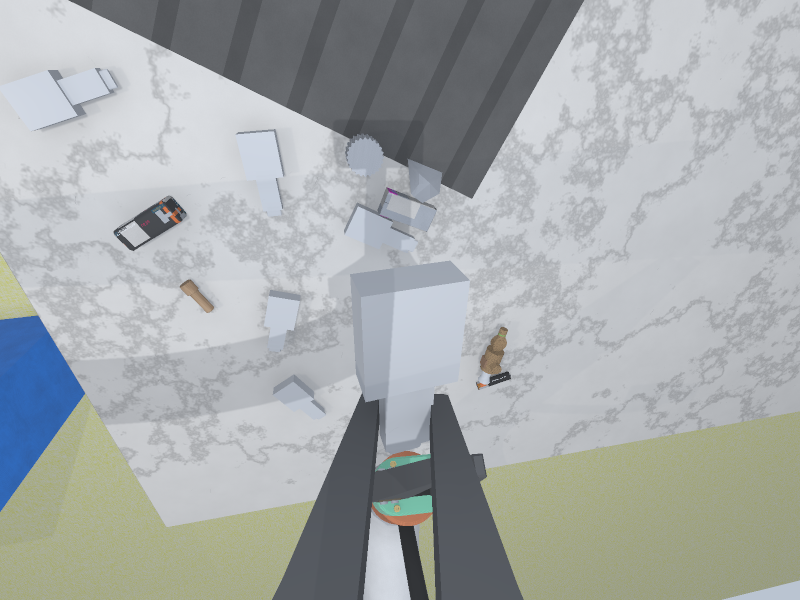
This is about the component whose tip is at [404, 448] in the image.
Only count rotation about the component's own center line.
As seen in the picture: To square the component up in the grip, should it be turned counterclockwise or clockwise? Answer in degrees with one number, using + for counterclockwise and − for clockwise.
-20
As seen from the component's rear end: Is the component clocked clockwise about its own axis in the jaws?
No
